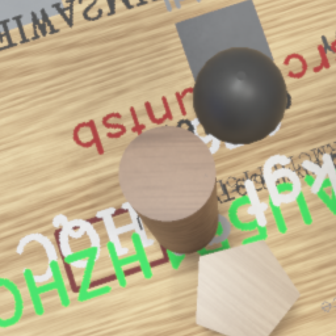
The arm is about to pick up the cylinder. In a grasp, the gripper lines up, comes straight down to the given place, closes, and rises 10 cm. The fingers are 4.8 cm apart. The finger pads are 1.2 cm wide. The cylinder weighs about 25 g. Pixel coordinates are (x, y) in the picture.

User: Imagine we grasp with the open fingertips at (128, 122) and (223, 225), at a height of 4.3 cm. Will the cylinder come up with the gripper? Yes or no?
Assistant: Yes
